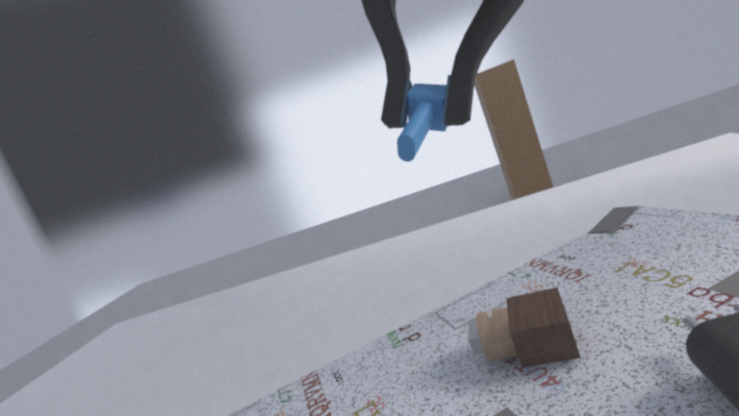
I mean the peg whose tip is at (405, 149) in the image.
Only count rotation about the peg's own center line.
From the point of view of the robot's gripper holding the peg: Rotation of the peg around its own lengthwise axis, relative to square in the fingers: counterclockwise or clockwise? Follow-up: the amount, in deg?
counterclockwise, 8°
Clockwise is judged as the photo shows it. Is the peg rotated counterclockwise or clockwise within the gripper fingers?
clockwise
